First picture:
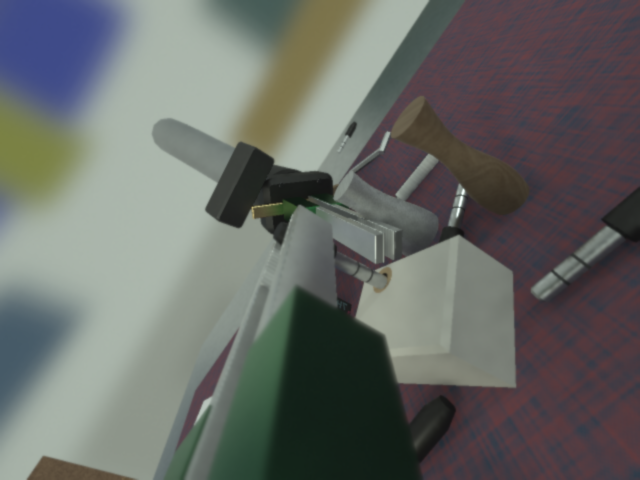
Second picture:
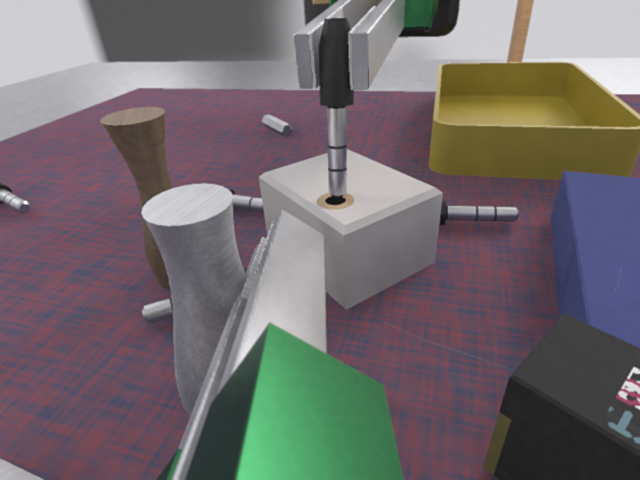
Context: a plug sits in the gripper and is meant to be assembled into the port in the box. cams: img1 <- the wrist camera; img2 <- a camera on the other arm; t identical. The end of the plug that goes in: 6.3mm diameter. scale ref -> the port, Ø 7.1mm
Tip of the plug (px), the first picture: (383, 283)
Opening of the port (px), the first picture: (382, 279)
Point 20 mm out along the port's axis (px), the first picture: (346, 259)
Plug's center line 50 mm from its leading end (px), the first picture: (286, 234)
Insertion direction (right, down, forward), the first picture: [0.83, 0.48, 0.29]
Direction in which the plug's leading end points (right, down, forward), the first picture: [0.80, 0.43, 0.42]
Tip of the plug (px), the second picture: (337, 194)
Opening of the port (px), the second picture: (335, 200)
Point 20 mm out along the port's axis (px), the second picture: (333, 143)
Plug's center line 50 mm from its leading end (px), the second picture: (336, 32)
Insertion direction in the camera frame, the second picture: [0.06, 0.84, 0.54]
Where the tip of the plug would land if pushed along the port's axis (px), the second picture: (337, 196)
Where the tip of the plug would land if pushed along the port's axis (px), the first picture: (384, 283)

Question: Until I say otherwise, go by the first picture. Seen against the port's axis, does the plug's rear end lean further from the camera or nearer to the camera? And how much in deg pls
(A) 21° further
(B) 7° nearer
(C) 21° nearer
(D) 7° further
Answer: B

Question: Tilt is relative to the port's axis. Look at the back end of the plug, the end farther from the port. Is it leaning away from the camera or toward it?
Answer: Toward it

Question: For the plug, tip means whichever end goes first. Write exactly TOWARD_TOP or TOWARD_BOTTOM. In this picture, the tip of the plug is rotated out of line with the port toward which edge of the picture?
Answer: TOWARD_TOP

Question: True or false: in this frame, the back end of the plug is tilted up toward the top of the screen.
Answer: False

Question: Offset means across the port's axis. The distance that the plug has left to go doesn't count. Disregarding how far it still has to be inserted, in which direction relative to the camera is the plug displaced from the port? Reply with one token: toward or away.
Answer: toward

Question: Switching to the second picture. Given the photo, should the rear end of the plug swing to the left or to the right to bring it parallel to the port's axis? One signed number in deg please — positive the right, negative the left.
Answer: -2

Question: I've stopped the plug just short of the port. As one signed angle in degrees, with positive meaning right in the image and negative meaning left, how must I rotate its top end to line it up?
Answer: -2°
